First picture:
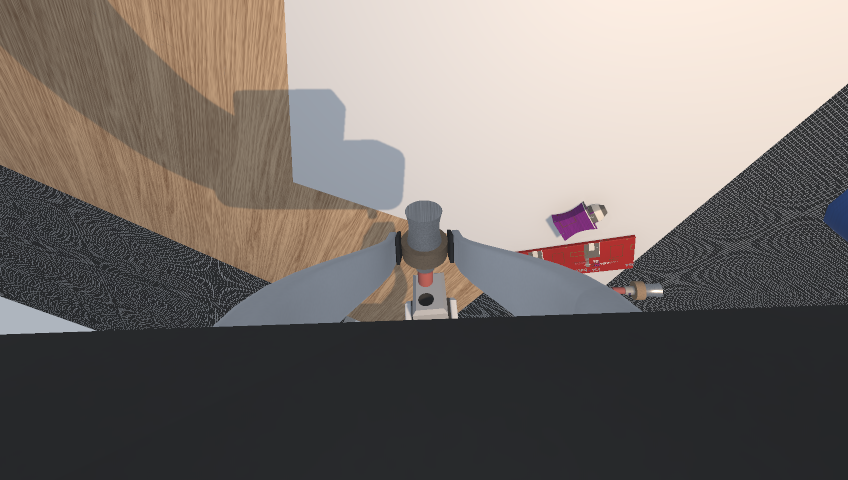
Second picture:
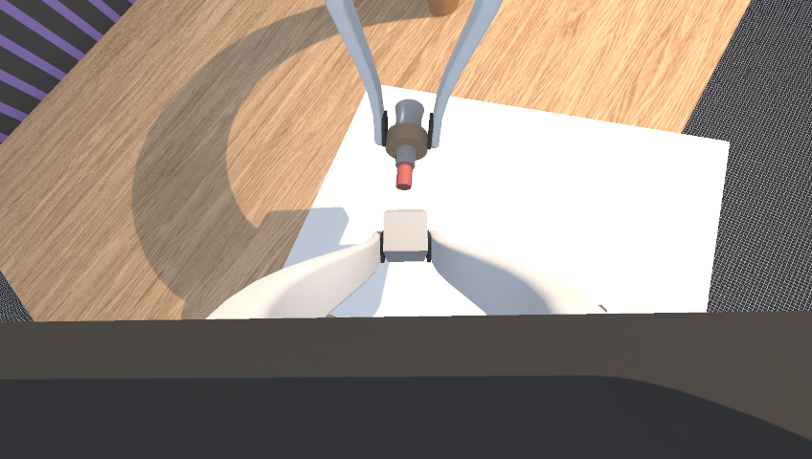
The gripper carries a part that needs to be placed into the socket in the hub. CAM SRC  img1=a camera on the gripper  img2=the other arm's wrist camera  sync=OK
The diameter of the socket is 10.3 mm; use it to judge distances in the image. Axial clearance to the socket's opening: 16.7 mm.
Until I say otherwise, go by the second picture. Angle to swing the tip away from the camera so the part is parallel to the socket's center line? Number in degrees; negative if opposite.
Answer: 1
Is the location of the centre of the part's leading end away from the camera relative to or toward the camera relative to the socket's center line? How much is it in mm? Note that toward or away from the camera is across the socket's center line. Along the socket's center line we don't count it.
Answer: Away, 1 mm
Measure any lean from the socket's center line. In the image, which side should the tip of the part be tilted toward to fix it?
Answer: Right
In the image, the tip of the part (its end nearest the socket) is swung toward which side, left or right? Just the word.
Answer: left
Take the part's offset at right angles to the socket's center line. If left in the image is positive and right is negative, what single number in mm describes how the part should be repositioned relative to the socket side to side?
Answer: +1 mm
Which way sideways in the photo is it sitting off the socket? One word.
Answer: right
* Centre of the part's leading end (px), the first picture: [425, 281]
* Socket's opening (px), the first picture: [426, 299]
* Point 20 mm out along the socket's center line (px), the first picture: [422, 279]
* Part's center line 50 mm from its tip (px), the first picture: [423, 215]
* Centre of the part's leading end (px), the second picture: [403, 187]
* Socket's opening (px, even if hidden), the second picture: [401, 214]
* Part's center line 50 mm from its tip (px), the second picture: [409, 113]
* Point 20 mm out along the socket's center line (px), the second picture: [401, 181]
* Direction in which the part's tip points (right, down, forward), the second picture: [-0.07, 0.96, -0.28]
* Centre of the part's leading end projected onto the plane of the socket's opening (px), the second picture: [403, 214]
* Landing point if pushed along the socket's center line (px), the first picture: [428, 298]
